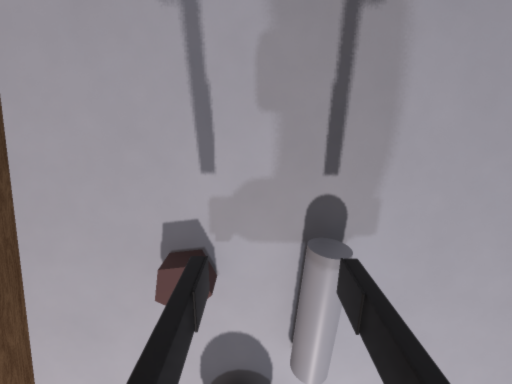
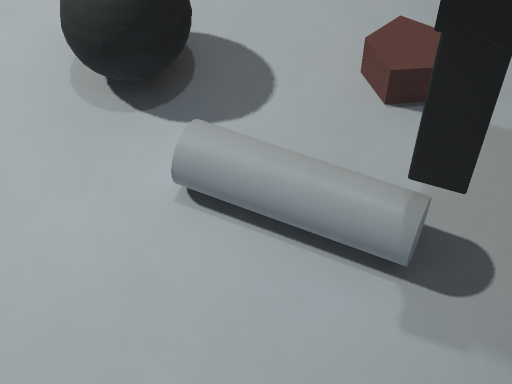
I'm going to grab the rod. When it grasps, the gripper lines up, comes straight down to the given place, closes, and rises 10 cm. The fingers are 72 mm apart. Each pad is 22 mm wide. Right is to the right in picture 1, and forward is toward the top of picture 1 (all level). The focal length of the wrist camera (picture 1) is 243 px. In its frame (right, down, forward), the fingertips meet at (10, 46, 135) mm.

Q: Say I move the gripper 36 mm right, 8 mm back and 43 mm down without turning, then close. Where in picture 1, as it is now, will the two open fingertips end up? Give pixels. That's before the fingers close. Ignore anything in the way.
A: (270, 249) and (368, 250)

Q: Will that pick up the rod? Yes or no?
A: Yes

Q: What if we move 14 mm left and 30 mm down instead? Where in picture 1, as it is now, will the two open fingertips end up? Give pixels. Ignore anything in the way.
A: (197, 246) and (303, 248)

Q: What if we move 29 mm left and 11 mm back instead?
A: (159, 290) and (285, 292)

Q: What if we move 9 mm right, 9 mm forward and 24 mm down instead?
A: (229, 239) and (341, 241)

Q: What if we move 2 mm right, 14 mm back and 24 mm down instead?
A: (219, 270) and (327, 271)

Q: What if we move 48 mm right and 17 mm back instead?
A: (293, 299) and (418, 301)

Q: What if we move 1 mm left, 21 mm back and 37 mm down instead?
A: (218, 268) and (317, 270)

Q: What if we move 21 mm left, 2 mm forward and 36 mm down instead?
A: (189, 240) and (292, 241)

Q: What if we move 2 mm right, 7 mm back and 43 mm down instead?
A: (223, 247) and (321, 248)
